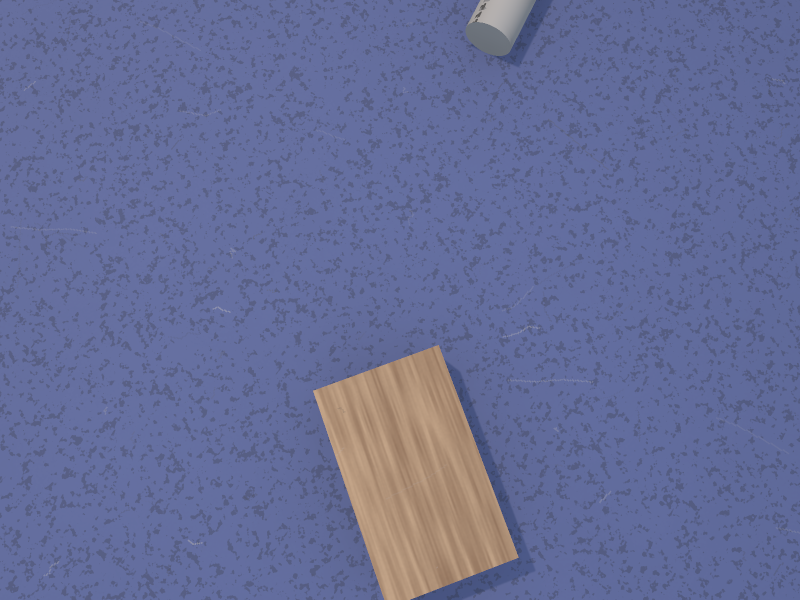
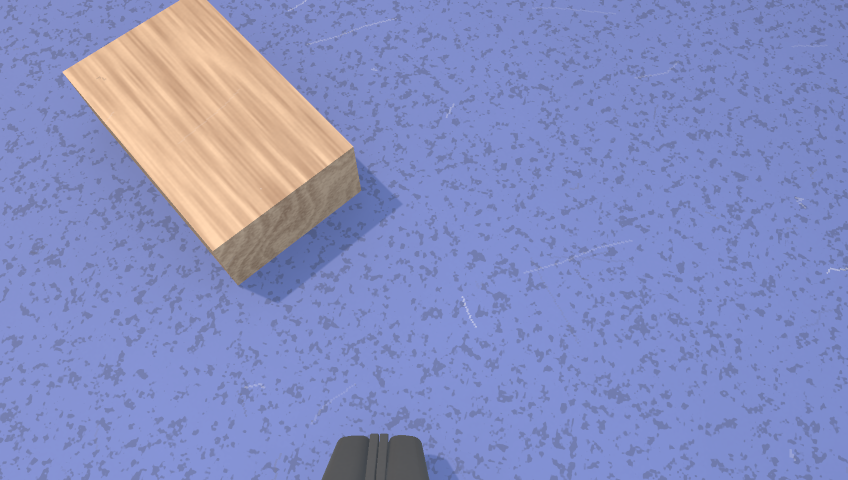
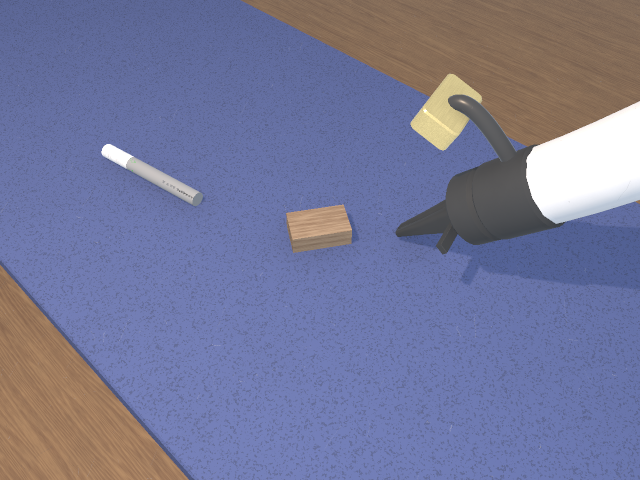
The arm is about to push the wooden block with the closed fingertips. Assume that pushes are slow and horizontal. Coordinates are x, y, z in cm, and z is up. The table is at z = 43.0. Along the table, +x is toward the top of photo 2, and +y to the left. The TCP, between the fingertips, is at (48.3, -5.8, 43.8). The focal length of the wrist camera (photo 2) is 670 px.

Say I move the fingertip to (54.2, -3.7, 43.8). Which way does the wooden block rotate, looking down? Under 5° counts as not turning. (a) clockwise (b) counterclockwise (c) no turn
b
